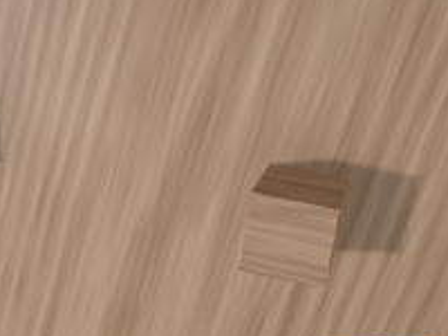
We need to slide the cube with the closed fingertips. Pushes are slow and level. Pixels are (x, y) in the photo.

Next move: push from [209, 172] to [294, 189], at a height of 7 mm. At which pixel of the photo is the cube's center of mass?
[296, 223]

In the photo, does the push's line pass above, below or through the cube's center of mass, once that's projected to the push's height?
Above it

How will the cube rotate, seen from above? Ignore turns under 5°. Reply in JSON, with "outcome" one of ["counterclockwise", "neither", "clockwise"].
{"outcome": "clockwise"}
